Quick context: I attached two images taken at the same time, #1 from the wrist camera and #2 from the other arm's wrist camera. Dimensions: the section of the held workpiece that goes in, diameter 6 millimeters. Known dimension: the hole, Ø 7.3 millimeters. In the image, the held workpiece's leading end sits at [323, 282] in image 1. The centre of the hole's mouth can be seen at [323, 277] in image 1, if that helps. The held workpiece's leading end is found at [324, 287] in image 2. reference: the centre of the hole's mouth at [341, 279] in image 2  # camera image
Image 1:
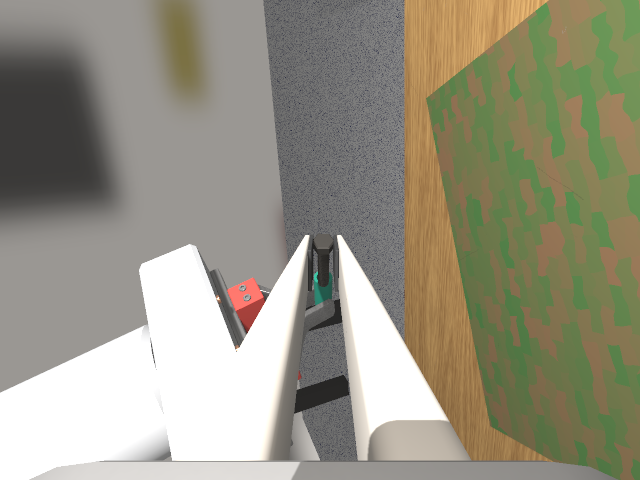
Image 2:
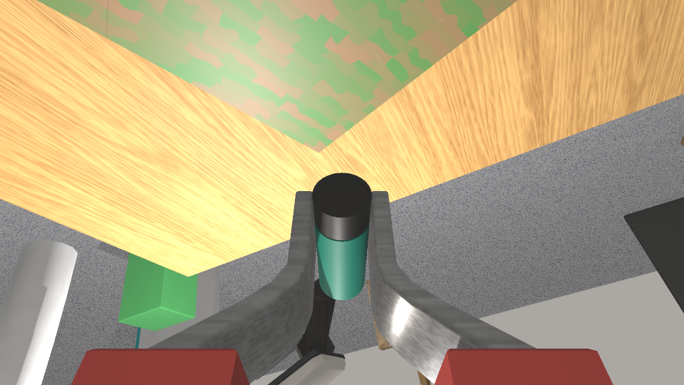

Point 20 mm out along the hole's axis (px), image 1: [322, 251]
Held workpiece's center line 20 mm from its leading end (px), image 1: [323, 260]
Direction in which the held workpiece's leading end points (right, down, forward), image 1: [0.00, 0.66, 0.75]
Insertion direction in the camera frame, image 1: [0.01, 0.75, 0.66]
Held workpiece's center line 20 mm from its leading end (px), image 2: [318, 328]
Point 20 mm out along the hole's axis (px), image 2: [341, 316]
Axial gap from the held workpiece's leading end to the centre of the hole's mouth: 0.5 mm
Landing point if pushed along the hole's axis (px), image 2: [324, 286]
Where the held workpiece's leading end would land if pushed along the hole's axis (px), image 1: [323, 283]
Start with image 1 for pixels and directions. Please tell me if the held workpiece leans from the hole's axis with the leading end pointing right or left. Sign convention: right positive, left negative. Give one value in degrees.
0
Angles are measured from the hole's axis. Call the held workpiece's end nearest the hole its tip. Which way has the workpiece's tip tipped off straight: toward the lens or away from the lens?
Away from the lens, by 7°.
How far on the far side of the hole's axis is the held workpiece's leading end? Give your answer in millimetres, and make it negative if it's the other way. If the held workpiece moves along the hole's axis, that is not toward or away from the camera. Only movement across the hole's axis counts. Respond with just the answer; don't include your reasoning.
-4.4
